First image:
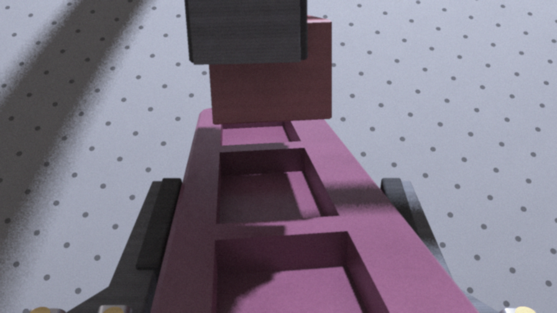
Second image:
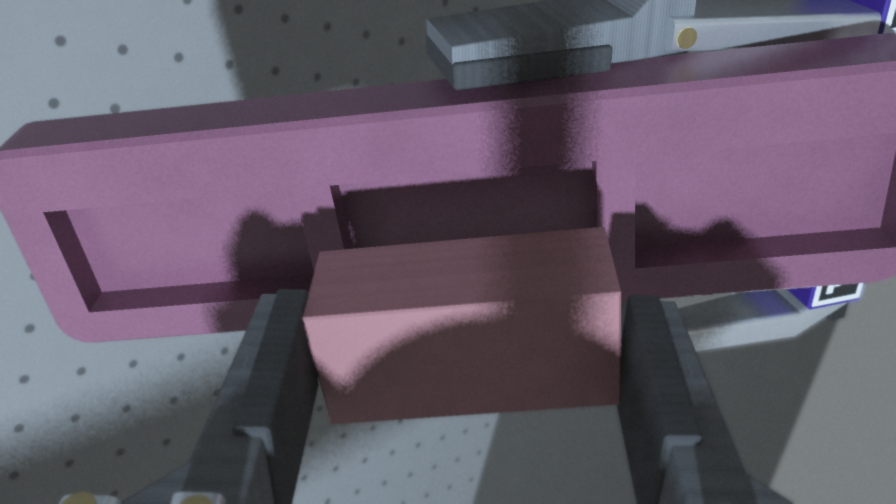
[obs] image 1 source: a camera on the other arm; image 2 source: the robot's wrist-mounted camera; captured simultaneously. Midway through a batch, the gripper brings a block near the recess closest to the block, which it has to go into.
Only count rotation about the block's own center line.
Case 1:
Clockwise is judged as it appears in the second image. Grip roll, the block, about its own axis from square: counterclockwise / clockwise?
Counterclockwise
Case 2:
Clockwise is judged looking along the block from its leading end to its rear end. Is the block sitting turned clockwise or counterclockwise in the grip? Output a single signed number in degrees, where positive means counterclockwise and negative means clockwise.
-7
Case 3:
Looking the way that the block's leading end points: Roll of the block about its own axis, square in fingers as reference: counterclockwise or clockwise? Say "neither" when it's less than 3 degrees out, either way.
Counterclockwise
